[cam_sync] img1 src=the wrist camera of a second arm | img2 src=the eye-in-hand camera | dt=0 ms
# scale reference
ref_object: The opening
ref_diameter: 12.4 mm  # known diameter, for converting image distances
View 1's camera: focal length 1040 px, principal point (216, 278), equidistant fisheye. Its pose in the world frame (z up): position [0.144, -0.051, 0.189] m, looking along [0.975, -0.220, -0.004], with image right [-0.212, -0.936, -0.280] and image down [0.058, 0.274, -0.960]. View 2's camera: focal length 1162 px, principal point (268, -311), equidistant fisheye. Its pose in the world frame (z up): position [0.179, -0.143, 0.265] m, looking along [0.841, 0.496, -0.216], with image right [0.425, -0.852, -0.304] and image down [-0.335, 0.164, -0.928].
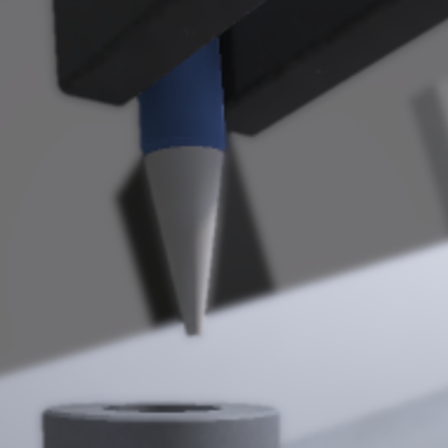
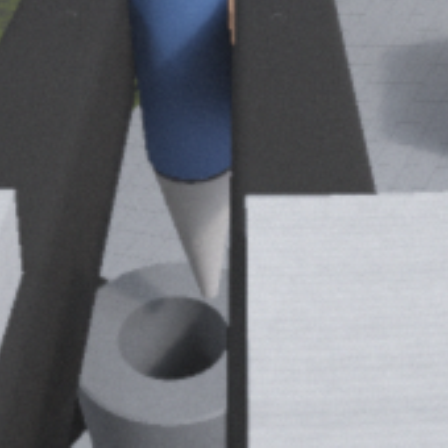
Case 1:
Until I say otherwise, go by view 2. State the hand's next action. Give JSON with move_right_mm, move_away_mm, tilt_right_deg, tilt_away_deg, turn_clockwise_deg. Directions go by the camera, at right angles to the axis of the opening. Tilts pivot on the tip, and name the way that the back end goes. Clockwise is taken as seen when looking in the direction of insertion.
{"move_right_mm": -4.6, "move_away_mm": 0.2, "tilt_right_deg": -1, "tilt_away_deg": -6, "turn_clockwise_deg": 0}
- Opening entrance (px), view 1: (161, 408)
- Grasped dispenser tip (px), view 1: (194, 335)
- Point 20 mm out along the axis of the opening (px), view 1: (161, 210)
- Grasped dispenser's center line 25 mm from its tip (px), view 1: (180, 104)
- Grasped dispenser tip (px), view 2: (209, 292)
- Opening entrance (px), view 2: (173, 337)
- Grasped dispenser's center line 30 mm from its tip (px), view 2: (184, 66)
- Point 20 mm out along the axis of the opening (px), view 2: (153, 218)
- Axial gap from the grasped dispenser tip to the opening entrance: 7 mm
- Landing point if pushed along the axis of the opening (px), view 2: (214, 333)
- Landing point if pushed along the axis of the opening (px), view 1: (194, 406)
